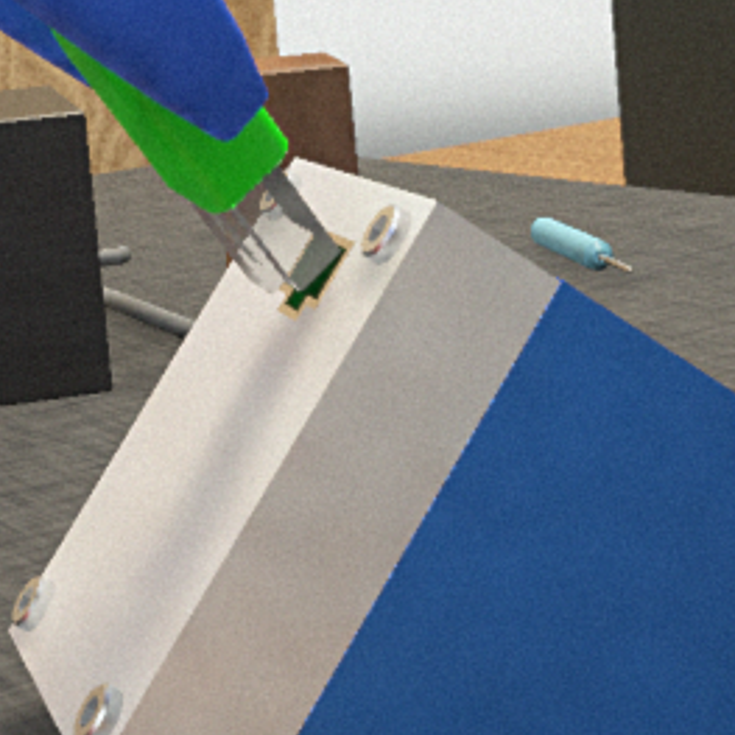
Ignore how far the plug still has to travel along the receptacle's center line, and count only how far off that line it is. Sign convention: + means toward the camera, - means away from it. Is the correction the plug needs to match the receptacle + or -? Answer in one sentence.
The correction is -.
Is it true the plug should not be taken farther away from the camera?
No
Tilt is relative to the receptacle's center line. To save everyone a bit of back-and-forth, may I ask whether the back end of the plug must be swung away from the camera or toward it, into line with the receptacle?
Away
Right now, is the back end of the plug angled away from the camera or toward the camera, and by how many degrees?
Toward the camera, 17 degrees
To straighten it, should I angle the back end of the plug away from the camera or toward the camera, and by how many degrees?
Away from the camera, 17 degrees
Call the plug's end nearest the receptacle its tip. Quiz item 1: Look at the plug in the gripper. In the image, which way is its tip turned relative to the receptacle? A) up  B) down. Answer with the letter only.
B
